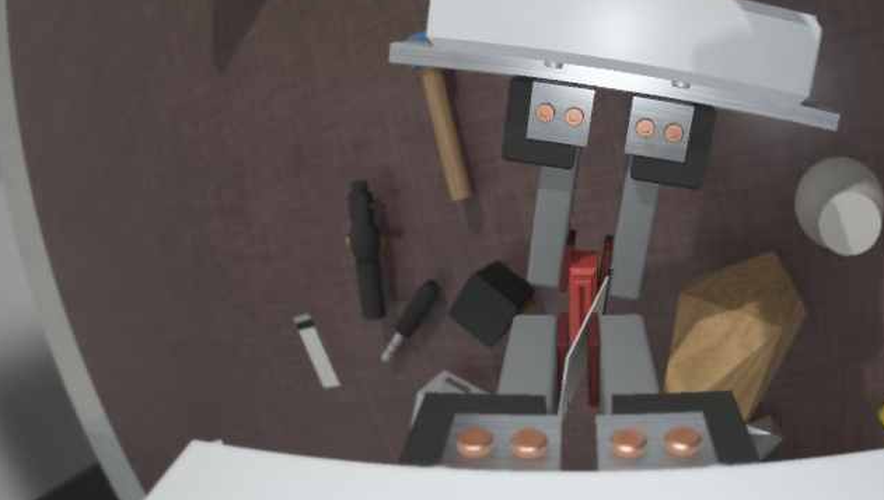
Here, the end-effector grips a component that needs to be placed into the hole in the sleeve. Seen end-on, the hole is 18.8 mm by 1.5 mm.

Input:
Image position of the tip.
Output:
(608, 292)
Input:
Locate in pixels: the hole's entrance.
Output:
(582, 315)
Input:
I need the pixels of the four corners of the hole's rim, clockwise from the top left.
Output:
(579, 286), (584, 287), (584, 343), (579, 343)
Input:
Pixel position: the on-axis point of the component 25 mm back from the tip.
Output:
(591, 330)
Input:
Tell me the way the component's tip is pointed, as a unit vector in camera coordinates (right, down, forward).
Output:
[0.22, -0.29, 0.93]
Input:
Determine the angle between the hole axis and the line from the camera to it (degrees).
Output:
26
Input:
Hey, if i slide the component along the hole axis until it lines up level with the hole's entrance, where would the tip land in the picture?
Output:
(609, 290)
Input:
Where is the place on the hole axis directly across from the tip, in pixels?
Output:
(581, 318)
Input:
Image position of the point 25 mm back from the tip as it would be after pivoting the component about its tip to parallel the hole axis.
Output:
(607, 332)
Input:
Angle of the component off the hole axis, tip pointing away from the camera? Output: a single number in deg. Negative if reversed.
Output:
0
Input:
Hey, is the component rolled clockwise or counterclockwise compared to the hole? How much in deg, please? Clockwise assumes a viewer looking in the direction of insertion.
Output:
8° clockwise
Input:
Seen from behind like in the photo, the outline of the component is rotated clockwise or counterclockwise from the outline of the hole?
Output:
clockwise
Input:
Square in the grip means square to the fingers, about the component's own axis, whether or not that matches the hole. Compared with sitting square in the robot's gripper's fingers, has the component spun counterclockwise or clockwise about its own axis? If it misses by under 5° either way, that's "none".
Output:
Clockwise
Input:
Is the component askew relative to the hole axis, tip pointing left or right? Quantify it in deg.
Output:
9° right
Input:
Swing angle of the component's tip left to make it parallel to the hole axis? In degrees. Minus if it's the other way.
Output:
9
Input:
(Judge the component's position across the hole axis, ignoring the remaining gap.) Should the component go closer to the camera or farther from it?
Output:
Farther
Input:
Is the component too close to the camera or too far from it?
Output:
Too close
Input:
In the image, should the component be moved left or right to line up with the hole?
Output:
Left
